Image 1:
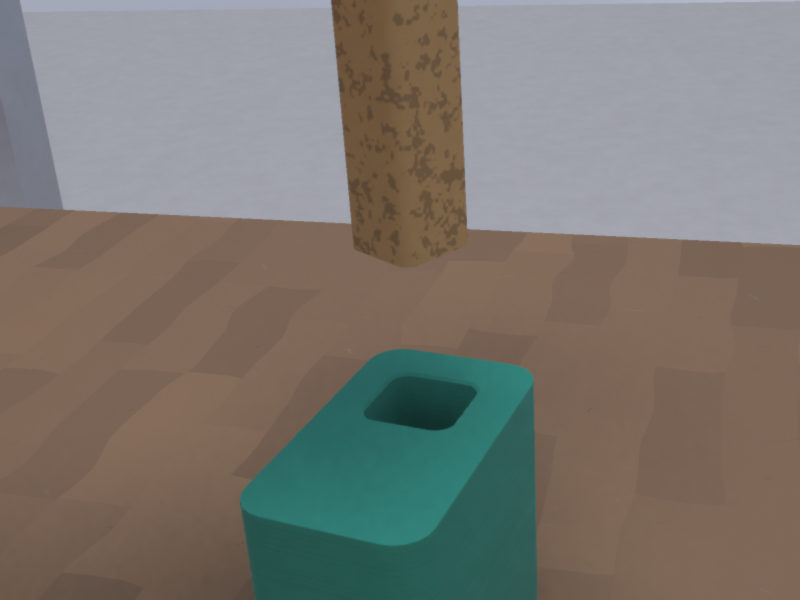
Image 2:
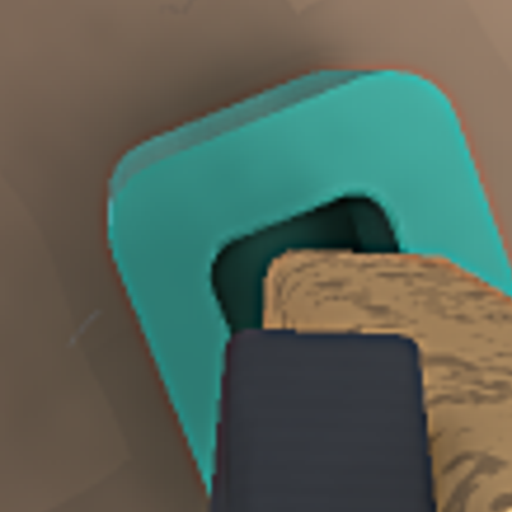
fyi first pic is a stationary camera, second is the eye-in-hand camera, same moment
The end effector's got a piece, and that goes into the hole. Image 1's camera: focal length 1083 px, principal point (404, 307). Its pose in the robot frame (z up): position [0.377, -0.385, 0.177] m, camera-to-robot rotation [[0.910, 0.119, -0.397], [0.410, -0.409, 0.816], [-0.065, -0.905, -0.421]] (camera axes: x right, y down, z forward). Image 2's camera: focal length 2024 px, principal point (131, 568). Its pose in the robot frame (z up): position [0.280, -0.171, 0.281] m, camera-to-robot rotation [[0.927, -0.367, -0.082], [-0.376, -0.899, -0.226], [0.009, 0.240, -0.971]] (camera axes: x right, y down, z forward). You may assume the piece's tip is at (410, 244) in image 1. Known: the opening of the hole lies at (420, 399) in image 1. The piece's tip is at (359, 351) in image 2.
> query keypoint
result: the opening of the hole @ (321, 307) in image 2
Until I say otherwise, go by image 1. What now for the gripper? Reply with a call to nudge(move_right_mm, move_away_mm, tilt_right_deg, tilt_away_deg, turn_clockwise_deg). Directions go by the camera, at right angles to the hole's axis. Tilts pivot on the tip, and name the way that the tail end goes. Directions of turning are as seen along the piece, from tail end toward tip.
nudge(0.0, -0.1, 0, 1, -24)

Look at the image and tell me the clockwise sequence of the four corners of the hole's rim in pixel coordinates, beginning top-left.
(397, 371), (482, 384), (446, 431), (357, 415)

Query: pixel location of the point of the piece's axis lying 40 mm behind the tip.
(397, 43)

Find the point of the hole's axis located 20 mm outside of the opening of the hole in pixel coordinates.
(415, 315)

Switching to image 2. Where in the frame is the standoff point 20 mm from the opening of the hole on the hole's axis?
(341, 330)

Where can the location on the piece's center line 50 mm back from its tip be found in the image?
(456, 460)

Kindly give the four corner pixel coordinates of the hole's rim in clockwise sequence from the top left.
(199, 255), (376, 182), (441, 358), (267, 428)

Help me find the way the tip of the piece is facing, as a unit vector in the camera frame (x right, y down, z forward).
[-0.02, -0.25, 0.97]

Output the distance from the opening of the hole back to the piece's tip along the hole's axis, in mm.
35.6 mm

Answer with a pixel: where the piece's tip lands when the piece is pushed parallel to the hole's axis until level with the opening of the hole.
(320, 306)

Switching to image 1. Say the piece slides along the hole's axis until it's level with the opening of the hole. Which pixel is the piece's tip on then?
(420, 399)
